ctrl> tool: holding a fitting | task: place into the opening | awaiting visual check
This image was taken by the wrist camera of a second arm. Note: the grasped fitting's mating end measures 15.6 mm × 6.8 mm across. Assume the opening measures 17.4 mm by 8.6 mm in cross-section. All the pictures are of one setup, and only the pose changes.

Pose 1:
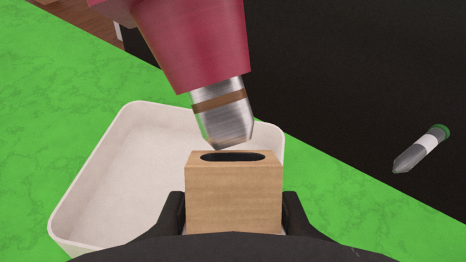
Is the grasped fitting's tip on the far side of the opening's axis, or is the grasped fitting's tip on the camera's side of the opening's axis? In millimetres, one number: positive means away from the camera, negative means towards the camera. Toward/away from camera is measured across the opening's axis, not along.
3

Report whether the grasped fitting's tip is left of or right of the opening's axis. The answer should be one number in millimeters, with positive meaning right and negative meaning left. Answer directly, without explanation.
0

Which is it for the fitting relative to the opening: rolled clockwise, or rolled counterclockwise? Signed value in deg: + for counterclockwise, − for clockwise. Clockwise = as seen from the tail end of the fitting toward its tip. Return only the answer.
0

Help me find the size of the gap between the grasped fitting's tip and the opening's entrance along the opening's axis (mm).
3

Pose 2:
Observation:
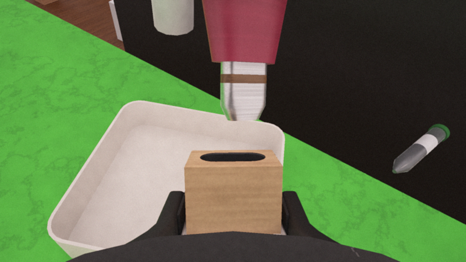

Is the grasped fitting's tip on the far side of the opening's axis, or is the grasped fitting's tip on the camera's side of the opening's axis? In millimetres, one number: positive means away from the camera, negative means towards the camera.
15

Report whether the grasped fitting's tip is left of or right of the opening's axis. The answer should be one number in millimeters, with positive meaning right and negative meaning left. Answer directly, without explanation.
3

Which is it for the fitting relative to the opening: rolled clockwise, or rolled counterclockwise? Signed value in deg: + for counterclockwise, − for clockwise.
26

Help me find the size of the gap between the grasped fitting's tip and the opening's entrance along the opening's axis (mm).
8

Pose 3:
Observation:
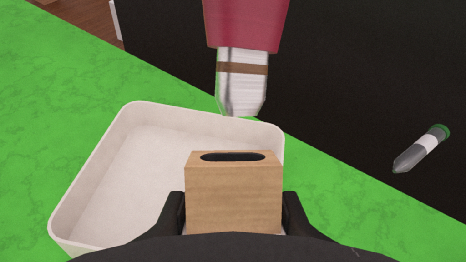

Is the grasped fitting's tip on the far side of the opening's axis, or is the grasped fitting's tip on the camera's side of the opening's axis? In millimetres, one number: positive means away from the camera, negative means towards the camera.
4

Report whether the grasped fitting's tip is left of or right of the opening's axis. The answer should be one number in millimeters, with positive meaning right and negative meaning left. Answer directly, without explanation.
2

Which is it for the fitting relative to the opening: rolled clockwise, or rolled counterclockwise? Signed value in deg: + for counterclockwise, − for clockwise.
31

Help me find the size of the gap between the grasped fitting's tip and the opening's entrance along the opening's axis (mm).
11

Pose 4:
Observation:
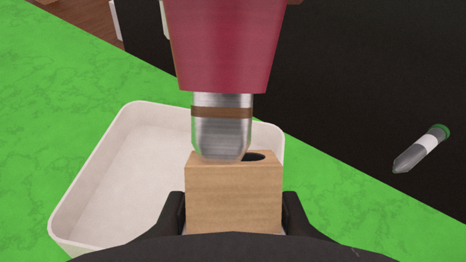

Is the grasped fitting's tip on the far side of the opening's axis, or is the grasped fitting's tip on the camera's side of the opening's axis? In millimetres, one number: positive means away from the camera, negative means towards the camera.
-4

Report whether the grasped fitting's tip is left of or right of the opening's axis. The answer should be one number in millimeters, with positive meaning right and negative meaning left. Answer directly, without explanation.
-3

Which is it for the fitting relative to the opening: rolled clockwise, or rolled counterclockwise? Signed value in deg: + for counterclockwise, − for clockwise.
-3

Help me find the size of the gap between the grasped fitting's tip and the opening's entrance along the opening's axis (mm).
0

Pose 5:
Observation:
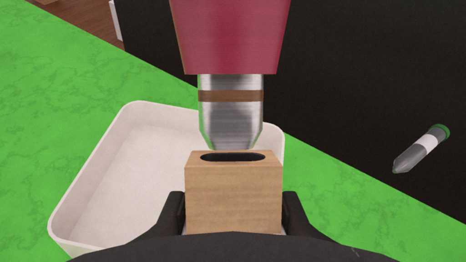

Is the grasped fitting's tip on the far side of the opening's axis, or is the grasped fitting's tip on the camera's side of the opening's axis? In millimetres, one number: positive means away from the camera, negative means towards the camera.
-8

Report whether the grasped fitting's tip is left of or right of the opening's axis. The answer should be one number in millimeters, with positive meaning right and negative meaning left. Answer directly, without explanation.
0

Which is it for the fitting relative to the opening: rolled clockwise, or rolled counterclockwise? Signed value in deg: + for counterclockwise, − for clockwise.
2

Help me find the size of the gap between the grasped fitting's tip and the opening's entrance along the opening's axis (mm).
4

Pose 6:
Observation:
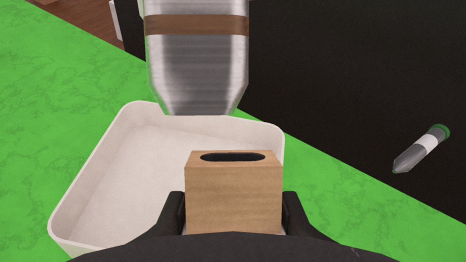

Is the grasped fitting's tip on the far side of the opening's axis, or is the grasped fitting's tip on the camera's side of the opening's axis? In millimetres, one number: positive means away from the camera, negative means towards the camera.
-31

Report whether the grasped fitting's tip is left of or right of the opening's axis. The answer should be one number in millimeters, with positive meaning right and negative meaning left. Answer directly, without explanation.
-7

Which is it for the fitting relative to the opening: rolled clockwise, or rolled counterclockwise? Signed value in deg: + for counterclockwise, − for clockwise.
0

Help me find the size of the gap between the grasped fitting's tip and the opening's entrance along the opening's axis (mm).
16

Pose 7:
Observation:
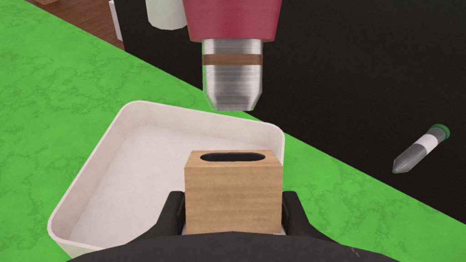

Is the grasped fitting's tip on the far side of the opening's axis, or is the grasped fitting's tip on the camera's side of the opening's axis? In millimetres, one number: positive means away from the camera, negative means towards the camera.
0

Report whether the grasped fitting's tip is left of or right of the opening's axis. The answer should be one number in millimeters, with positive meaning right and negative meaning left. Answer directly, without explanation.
0

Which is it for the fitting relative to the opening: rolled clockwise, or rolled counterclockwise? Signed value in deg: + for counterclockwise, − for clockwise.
0

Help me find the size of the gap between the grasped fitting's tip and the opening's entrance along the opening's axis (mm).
13

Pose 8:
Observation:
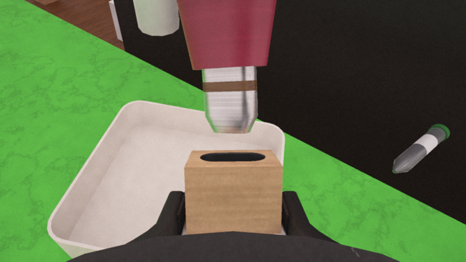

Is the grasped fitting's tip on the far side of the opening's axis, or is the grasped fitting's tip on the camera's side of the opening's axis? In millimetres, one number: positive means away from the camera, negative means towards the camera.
4

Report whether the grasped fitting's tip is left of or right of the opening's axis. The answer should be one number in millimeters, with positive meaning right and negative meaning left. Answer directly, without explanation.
0

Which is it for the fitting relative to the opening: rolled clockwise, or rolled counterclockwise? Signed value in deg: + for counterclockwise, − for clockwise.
-25

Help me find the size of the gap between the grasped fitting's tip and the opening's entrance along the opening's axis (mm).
6
